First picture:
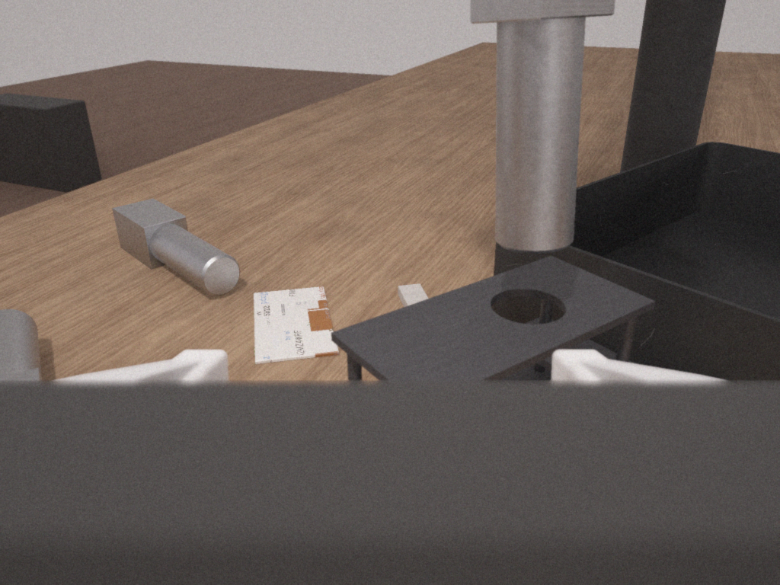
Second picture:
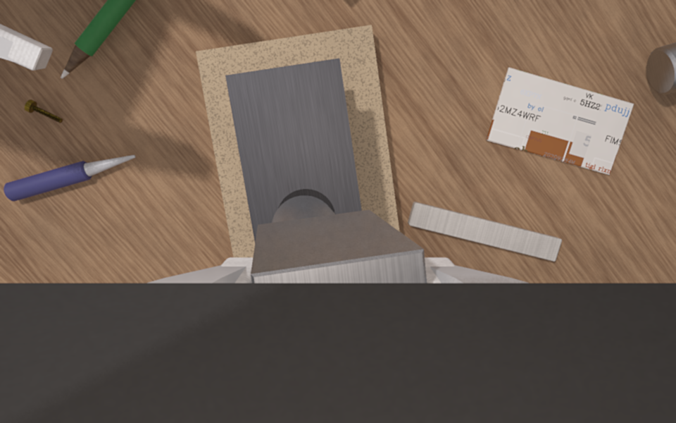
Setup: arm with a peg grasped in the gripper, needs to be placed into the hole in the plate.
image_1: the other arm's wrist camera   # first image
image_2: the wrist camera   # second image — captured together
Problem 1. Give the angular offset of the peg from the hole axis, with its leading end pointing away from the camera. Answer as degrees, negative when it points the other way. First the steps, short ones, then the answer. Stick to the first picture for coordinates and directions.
If it were straight, the peg would be seen about 68° from end-on
It's seen about 72° from end-on
Its rear end leans 72 - 68 = 4° away from the camera, so its leading end points towards the camera
Final answer: -4
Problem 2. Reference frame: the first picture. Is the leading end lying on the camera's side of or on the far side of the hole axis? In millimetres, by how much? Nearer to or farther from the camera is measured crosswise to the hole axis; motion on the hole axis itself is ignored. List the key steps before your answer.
Leading end at (533, 242), hole at (527, 305)
Gap along the axis ≈ 24.9 mm
Pushed straight in, it lands at (527, 305)
Its miss has a component of 0.2 px towards the camera
Scale that way ≈ 1.28 px/mm
Offset = 0.2 / 1.28 = 0.2 mm
Final answer: Camera's side, 0.2 mm
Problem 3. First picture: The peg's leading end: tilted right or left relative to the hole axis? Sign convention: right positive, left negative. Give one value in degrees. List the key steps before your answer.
Leading end at (533, 242)
50 mm back along its center line: (538, 92)
If it were straight, that would be at (548, 94)
The difference has a component of 10.7 px left
At about 3.26 px/mm, that's 10.7 / 3.26 = 3.3 mm
Its rear end leans asin(3.3 / 50) = 4° that way, so its leading end points right
Final answer: 4
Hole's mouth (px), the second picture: (306, 218)
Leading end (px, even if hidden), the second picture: (304, 227)
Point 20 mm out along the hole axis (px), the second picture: (304, 225)
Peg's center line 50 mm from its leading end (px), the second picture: (314, 253)
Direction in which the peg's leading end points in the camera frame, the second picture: [-0.13, -0.14, 0.98]
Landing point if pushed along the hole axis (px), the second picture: (306, 217)
